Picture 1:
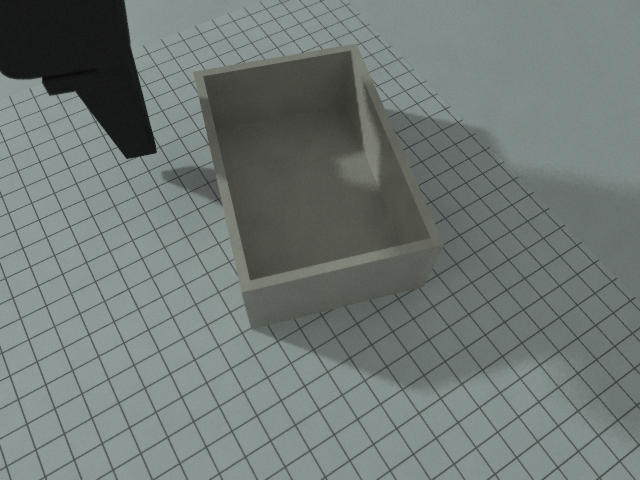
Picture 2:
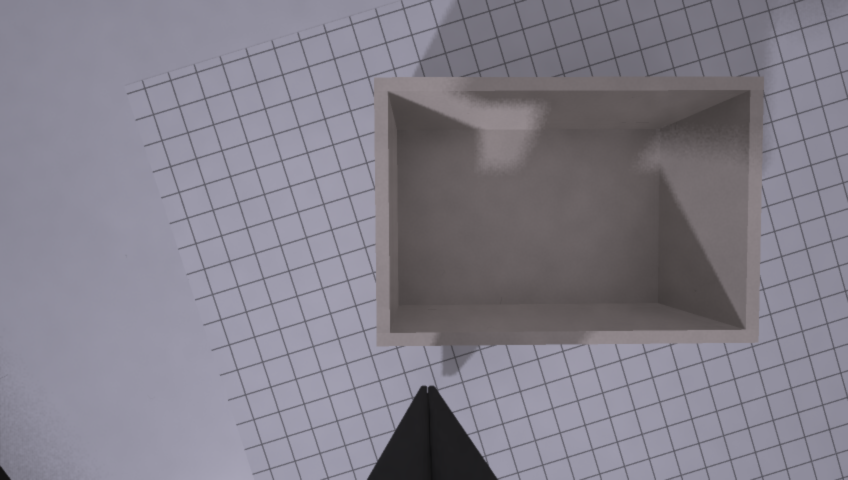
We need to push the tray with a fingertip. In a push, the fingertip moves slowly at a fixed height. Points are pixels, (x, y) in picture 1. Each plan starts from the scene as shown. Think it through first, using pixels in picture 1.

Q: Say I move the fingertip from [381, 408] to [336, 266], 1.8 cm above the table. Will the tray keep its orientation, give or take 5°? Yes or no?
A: Center of mass: [307, 184]
Looking along the push, its line passes 0.1 cm right of the center of mass.
That leaves almost no lever to turn it.
Answer: Yes

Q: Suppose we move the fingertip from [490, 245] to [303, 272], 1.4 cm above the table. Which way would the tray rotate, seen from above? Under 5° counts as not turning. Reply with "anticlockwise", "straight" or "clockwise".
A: Center of mass: [307, 184]
Looking along the push, its line passes 4.5 cm left of the center of mass.
Pushing on the left turns it clockwise.
Answer: clockwise

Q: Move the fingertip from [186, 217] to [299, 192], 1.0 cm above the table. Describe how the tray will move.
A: Center of mass: [307, 184]
The line of the push goes through the center of mass.
That leaves almost no lever to turn it.
Answer: It slides along with almost no turn.
